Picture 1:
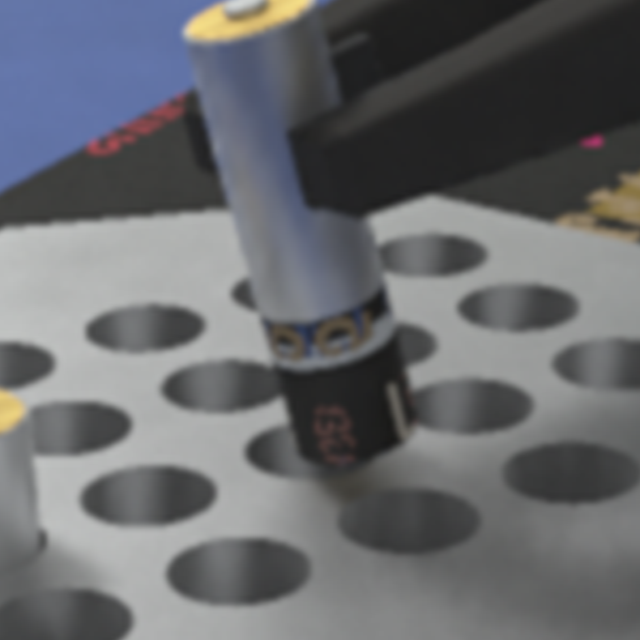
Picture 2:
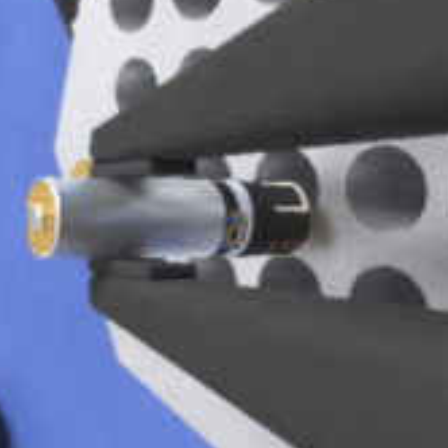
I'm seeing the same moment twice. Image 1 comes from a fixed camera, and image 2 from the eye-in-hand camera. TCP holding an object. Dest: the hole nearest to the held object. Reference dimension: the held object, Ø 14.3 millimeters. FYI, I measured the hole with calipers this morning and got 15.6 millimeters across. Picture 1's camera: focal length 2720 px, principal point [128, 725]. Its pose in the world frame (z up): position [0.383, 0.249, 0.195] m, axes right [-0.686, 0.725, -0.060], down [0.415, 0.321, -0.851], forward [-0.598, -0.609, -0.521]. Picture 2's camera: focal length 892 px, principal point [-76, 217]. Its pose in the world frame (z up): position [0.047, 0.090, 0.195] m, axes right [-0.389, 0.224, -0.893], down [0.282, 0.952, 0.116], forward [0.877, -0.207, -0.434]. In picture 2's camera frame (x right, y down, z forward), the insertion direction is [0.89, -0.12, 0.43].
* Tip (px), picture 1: [358, 437]
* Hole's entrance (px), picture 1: [312, 449]
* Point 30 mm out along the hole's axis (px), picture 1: [305, 200]
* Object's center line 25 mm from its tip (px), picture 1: [305, 234]
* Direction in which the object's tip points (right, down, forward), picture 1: [0.27, 0.83, 0.49]
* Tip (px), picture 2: [286, 218]
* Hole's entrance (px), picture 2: [285, 186]
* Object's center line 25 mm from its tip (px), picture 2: [168, 218]
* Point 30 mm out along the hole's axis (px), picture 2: [164, 203]
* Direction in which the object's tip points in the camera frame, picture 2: [0.96, 0.00, 0.27]
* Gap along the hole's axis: 3 mm
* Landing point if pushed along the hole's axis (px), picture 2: [298, 216]
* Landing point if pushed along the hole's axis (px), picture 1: [358, 462]

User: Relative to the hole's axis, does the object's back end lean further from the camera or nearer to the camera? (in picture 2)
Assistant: Further

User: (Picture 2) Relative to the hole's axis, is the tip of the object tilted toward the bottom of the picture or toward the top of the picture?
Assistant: Down

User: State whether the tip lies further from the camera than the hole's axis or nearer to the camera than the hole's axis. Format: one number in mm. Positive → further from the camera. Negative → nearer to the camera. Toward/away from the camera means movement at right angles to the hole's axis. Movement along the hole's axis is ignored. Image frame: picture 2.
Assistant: -2
